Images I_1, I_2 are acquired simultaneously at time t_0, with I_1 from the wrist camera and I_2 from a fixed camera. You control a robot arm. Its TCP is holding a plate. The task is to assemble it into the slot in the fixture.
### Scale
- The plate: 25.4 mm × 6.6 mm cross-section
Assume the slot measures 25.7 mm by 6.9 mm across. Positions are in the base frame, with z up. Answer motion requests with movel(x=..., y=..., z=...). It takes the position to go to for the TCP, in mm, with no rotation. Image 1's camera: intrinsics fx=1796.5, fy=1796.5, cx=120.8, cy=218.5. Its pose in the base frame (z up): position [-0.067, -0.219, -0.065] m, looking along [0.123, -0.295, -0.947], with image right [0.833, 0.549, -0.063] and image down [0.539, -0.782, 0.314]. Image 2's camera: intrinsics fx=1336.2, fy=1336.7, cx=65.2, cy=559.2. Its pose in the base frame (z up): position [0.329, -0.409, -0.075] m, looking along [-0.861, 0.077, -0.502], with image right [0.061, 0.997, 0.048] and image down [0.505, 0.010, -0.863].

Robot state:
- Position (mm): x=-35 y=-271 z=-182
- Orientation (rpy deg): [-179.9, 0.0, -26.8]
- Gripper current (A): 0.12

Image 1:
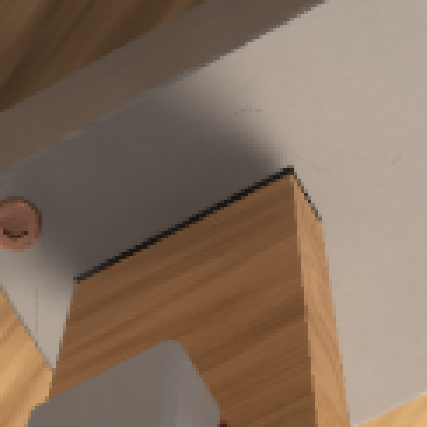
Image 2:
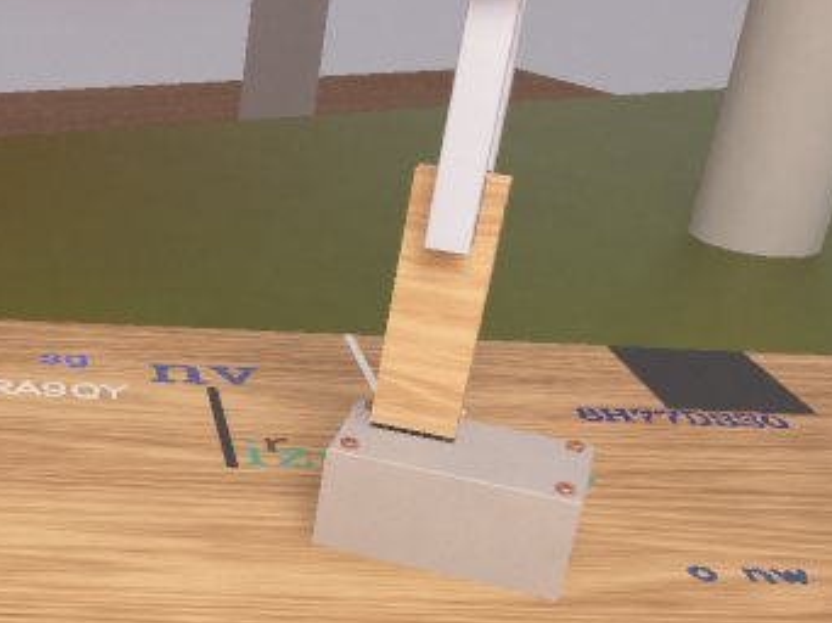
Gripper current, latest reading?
0.12 A
